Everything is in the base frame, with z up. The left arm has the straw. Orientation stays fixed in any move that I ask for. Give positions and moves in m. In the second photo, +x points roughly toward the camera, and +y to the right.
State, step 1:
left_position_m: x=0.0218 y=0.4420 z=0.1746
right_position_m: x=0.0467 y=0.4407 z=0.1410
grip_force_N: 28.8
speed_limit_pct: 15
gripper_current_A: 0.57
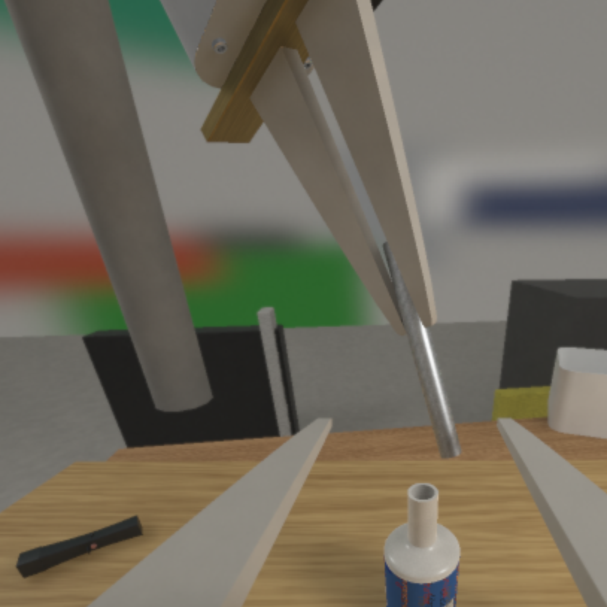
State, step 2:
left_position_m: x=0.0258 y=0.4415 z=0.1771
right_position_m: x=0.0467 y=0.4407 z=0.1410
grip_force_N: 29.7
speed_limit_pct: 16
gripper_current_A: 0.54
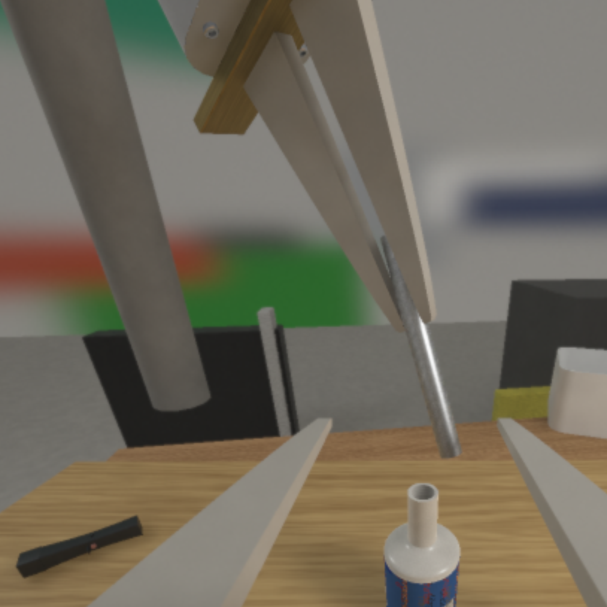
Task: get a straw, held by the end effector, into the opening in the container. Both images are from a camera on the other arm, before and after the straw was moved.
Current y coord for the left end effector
0.4415
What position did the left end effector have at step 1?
x=0.0218 y=0.4420 z=0.1746
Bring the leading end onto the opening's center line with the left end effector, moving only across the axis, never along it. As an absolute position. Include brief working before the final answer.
Now at x=0.0258 y=0.4415 z=0.1771
Move by x=-0.0079 y=-0.0126 z=0.0000
x: 0.0258 - 0.0079 = 0.0179
y: 0.4415 - 0.0126 = 0.4289
z: 0.1771 + 0.0000 = 0.1771
Answer: x=0.0179 y=0.4289 z=0.1771
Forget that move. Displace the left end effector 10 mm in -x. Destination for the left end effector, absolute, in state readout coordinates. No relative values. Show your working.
Now at x=0.0258 y=0.4415 z=0.1771
Move by x=-0.0100 y=0.0000 z=0.0000
x: 0.0258 - 0.0100 = 0.0158
y: 0.4415 + 0.0000 = 0.4415
z: 0.1771 + 0.0000 = 0.1771
Answer: x=0.0158 y=0.4415 z=0.1771
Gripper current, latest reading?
0.54 A
